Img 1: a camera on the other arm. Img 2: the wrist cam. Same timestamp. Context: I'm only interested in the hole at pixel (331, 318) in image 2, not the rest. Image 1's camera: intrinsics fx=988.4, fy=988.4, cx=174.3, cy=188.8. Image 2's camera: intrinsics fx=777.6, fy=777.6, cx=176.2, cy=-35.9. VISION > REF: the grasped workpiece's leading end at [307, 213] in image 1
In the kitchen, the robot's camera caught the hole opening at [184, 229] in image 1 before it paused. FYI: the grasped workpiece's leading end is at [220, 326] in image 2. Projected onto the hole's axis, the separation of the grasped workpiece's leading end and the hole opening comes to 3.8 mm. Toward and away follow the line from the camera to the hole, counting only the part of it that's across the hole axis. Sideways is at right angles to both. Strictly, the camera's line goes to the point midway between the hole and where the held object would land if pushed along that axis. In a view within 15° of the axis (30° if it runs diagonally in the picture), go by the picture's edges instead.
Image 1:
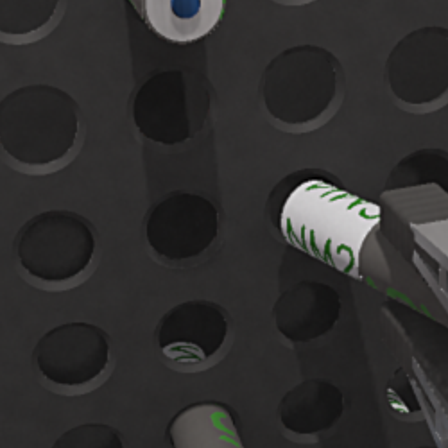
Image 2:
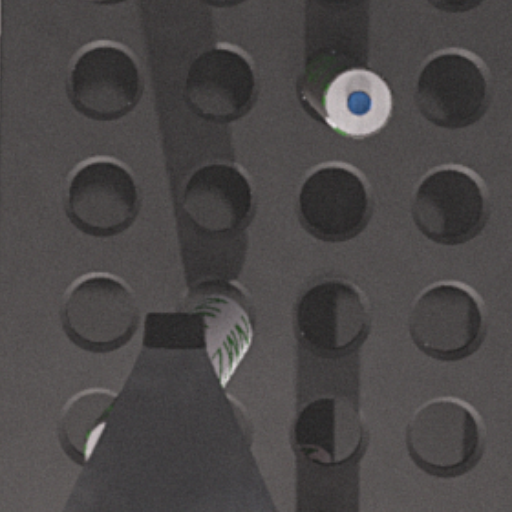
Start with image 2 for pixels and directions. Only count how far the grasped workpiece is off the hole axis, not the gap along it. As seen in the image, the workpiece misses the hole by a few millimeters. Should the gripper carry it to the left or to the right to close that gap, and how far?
To the right, 25 mm
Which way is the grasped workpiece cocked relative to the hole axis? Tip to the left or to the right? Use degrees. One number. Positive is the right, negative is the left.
21.0
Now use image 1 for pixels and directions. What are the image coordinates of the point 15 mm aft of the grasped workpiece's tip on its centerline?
[357, 237]
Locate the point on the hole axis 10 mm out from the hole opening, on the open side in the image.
[194, 251]
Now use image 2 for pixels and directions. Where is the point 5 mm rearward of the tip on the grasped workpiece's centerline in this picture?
[213, 336]
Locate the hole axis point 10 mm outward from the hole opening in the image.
[340, 339]
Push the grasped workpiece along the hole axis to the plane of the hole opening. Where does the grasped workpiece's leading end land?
[219, 318]
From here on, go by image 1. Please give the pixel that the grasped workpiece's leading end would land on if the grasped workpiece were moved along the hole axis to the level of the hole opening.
[301, 206]
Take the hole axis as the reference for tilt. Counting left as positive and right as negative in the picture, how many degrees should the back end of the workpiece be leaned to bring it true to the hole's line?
20.0°
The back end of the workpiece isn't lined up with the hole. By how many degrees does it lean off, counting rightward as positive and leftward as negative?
+20.0°
